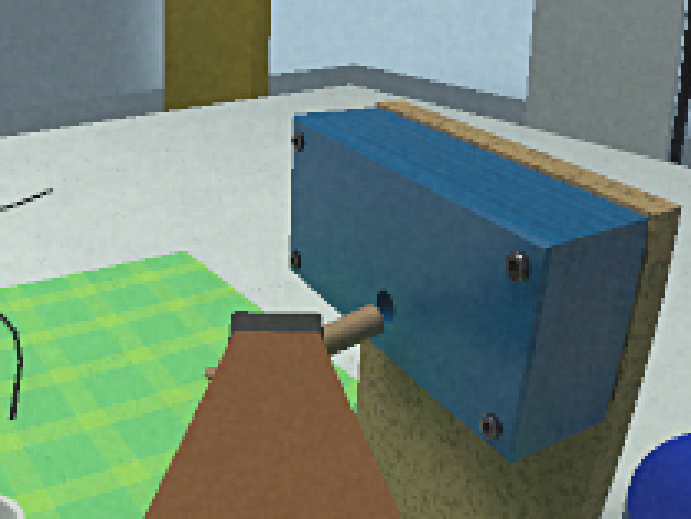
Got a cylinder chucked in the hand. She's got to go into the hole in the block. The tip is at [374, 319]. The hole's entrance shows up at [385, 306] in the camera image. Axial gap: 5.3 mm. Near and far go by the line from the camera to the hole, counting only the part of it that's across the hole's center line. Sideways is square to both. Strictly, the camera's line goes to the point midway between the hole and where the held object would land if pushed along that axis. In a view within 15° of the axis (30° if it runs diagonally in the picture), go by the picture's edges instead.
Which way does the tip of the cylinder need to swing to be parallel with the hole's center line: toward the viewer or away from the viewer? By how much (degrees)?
Unclear from this view: somewhere between 26 deg toward and 2 deg away. I'd look again from closer, or from another side.
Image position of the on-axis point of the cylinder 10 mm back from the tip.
[334, 337]
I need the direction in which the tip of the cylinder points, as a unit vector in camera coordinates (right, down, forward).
[0.84, -0.21, 0.50]
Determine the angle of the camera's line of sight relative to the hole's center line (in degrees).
60 deg
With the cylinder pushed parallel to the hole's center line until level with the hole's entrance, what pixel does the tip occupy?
[396, 314]
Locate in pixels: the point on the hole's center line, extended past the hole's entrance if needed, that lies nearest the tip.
[363, 311]
